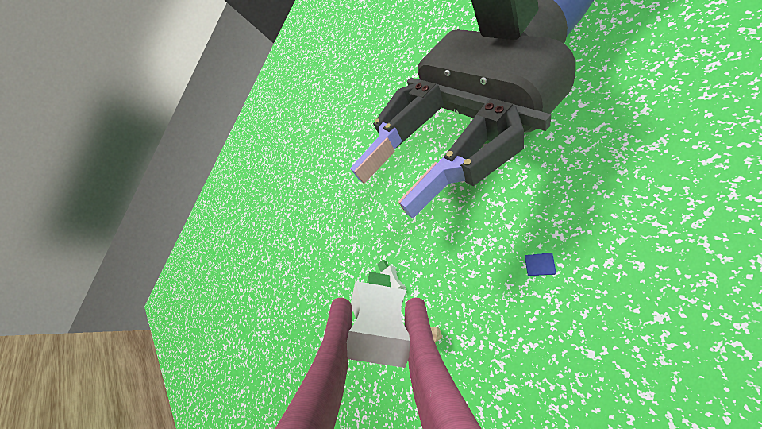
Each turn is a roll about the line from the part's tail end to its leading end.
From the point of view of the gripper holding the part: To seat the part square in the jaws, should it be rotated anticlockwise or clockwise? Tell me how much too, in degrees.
12 degrees anticlockwise

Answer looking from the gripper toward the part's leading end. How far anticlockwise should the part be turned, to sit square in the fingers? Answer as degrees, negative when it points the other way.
+12

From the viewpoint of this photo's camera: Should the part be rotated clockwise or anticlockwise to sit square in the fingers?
Anticlockwise
